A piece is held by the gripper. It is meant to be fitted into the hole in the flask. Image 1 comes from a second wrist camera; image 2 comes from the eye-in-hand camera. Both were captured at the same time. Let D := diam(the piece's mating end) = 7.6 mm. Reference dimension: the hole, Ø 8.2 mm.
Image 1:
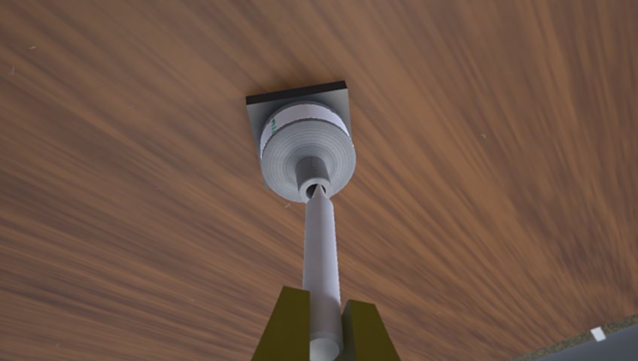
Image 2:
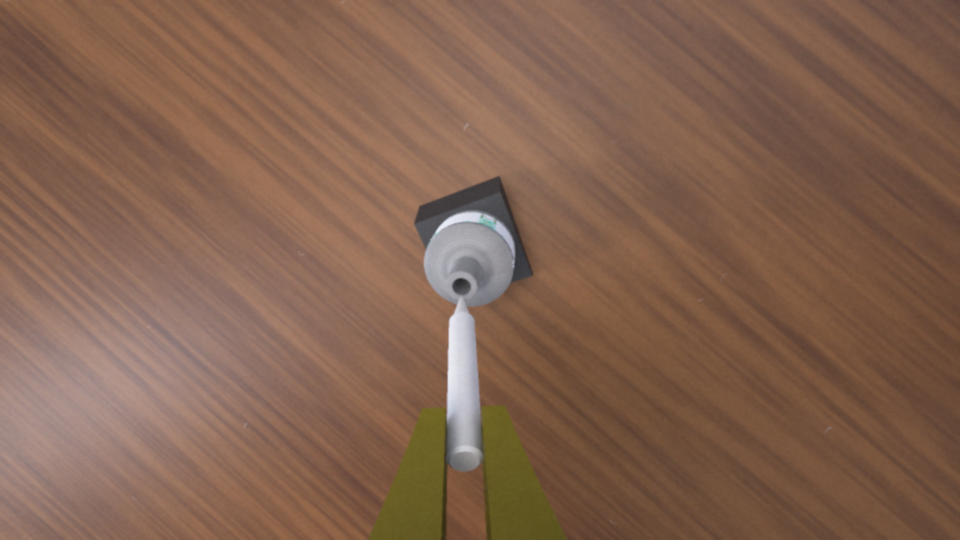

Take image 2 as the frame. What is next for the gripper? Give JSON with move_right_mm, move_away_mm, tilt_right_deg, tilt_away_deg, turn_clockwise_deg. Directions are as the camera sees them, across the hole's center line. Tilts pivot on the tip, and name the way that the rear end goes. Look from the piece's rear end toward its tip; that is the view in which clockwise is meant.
{"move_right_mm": -1.5, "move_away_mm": -4.4, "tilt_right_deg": -10, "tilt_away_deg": -2, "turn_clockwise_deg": 0}
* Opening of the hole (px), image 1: (315, 192)
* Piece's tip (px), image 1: (319, 185)
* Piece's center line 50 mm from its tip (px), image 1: (320, 265)
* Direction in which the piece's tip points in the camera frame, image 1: [-0.01, -0.45, 0.89]
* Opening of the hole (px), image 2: (461, 286)
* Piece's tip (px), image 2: (461, 298)
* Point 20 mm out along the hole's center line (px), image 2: (454, 309)
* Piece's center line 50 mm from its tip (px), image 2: (463, 381)
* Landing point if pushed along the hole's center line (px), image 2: (462, 296)
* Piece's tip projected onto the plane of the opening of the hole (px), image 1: (318, 182)

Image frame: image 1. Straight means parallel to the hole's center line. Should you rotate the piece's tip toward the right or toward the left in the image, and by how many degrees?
Toward the left, 6°

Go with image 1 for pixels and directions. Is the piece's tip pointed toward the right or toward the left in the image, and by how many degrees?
Toward the right, 6°
